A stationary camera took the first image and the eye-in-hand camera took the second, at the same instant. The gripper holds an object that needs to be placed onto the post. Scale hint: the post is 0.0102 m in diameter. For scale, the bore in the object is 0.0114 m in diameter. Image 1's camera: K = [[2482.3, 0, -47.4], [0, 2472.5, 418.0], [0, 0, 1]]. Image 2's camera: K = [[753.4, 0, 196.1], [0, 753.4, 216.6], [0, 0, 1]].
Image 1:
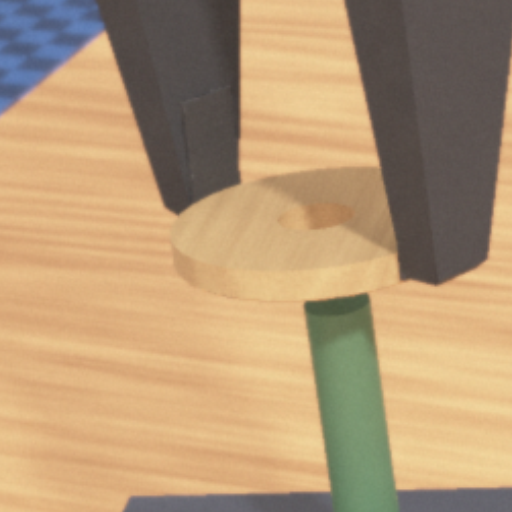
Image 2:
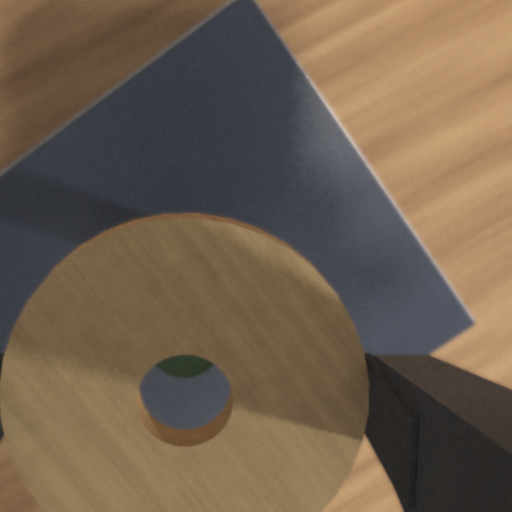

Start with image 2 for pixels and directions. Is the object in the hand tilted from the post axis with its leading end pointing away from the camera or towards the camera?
away

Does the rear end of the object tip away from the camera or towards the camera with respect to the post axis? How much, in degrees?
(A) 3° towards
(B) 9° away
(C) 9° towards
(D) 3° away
A

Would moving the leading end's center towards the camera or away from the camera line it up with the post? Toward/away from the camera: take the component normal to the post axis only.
towards

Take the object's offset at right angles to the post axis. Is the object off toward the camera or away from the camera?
away from the camera
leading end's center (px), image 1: (319, 246)
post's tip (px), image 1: (336, 302)
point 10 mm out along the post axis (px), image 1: (328, 241)
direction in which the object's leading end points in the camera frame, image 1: [0.16, 0.91, 0.39]
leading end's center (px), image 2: (184, 386)
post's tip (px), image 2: (184, 343)
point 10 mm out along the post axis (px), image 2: (184, 372)
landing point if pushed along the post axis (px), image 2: (184, 356)
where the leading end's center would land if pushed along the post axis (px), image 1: (327, 306)

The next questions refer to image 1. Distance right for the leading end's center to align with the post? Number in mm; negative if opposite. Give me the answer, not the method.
1

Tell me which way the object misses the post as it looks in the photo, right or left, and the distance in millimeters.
Left, 1 millimeter
